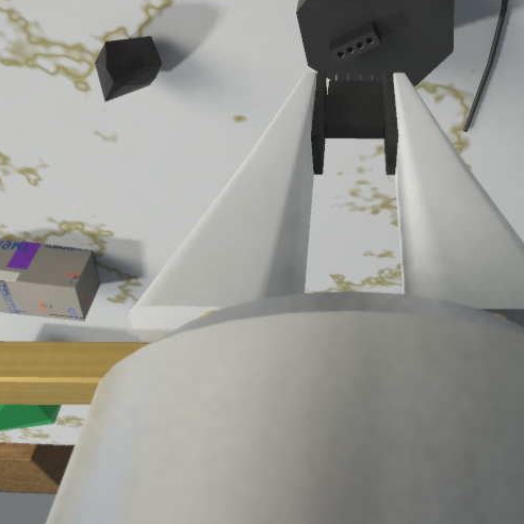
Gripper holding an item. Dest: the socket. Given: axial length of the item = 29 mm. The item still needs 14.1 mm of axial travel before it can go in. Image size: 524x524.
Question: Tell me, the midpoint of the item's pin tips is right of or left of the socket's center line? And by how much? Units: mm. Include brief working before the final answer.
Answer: Tip at (356,76), socket at (355,47)
Gap along the axis ≈ 14.1 mm
Pushed straight in, it lands at (356,49)
Its miss has a component of 1.0 px right
Scale that way ≈ 3.15 px/mm
Offset = 1.0 / 3.15 = 0.3 mm
Answer: 0.3 mm right
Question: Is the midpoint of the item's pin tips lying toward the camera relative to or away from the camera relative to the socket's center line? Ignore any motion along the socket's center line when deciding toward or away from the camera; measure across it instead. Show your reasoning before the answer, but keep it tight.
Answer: Tip at (356,76), socket at (355,47)
Gap along the axis ≈ 14.1 mm
Pushed straight in, it lands at (356,49)
Its miss has a component of 2.0 px away from the camera
Scale that way ≈ 2.68 px/mm
Offset = 2.0 / 2.68 = 0.7 mm
Answer: Away
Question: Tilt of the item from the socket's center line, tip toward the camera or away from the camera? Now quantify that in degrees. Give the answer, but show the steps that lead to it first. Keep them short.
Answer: Tip at (356,76)
20 mm back along its center line: (354,112)
If it were straight, that would be at (355,120)
The difference has a component of 7.8 px toward the camera
At about 2.88 px/mm, that's 7.8 / 2.88 = 2.7 mm
Its back end leans asin(2.7 / 20) = 8° that way, so its tip points away from the camera
Answer: 8° away
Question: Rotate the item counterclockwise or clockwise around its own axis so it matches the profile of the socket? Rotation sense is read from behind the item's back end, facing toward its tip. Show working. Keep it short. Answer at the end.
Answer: Across its tip, its midline runs from (336,75) to (375,76)
Matched to the socket, that would run from (338,84) to (373,67)
So it's rolled about 30° clockwise
Answer: Counterclockwise
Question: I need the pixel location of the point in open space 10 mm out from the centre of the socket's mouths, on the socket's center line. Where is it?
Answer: (354,66)
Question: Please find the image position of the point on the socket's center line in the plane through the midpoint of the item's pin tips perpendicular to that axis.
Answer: (354,74)
